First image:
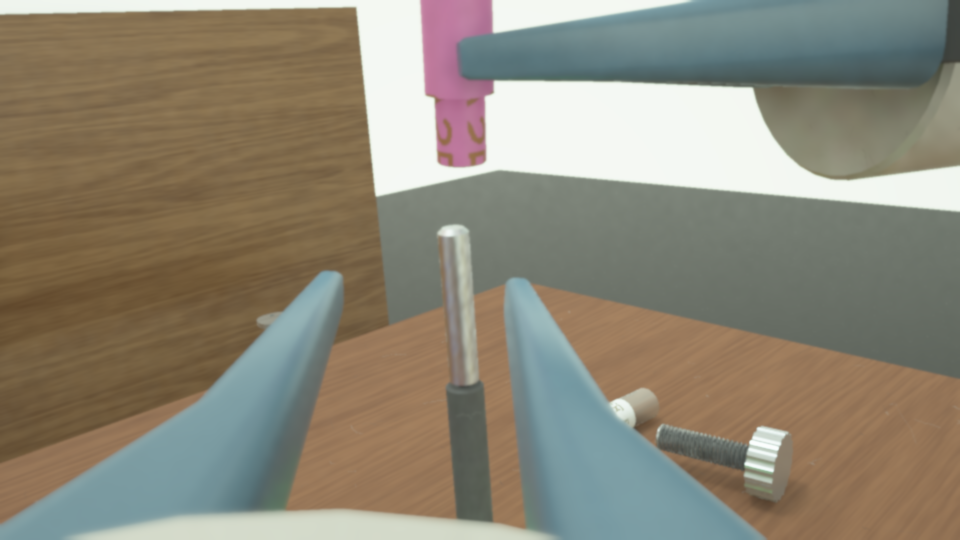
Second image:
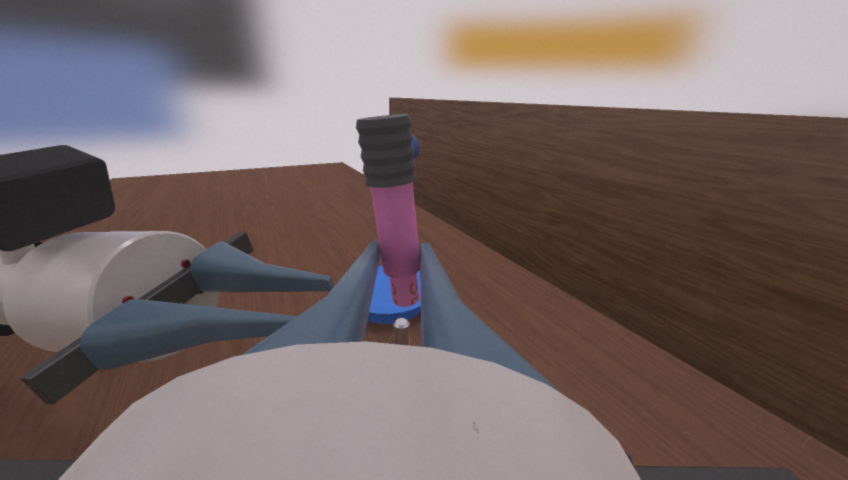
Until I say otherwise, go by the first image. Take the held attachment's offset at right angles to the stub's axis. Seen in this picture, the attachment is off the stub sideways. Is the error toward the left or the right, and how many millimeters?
Toward the right, 3.0 mm

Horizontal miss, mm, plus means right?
3.0 mm

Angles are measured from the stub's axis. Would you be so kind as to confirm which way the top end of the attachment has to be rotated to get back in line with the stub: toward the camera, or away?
Away

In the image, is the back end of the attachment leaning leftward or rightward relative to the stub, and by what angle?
Rightward, 2°

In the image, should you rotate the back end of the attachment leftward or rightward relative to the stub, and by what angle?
Leftward, 2°

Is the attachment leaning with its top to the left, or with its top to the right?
Top to the right

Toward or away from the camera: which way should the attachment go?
Toward the camera
